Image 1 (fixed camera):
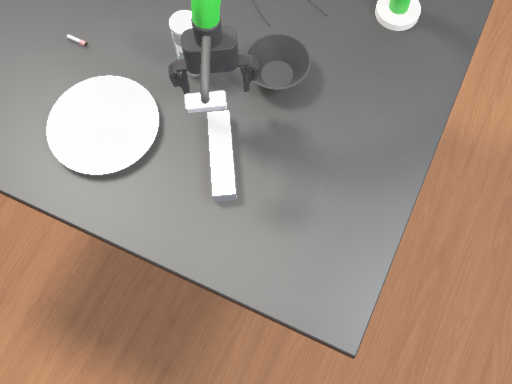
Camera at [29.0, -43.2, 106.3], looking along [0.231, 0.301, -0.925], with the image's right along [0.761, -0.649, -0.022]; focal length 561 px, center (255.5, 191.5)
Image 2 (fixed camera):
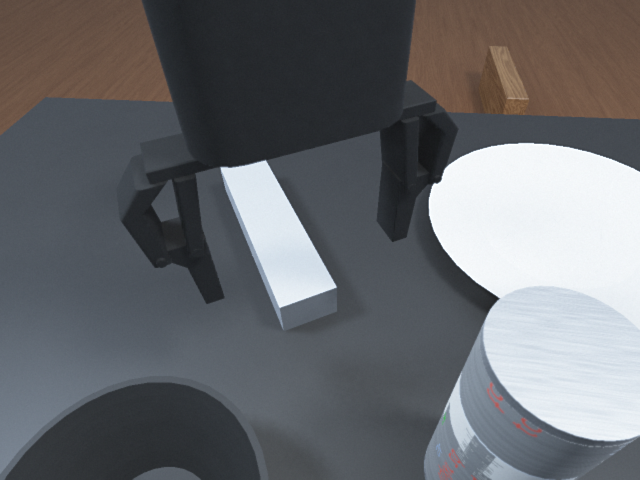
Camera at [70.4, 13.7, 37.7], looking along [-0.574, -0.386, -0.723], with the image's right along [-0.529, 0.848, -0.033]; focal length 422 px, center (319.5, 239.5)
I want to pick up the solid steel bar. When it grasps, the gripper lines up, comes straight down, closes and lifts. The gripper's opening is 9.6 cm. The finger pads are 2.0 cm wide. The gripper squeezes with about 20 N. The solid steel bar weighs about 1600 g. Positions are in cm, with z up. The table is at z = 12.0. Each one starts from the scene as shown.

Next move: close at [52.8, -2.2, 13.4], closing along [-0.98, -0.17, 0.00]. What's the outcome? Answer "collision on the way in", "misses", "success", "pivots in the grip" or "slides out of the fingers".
slides out of the fingers

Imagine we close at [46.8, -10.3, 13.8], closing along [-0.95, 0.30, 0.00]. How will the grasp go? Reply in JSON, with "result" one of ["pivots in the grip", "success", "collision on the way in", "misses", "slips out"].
{"result": "slips out"}
